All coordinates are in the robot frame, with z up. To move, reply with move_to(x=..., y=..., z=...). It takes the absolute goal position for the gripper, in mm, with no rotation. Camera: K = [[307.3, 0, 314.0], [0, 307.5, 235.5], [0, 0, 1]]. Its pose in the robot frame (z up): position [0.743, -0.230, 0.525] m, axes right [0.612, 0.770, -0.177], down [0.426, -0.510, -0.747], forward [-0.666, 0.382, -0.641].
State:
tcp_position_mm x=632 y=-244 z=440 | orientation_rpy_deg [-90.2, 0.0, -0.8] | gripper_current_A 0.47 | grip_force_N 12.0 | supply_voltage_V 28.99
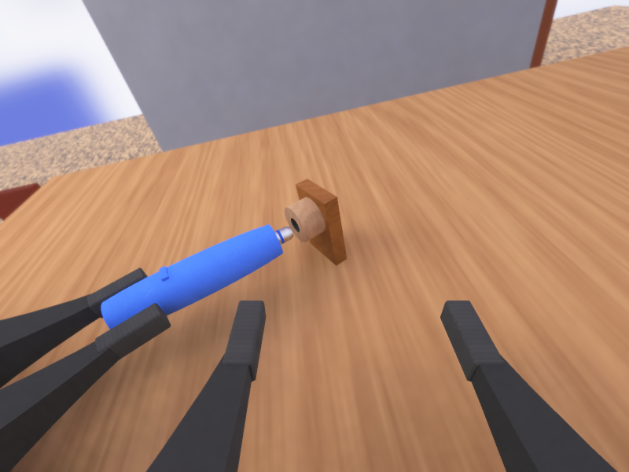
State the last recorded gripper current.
0.47 A
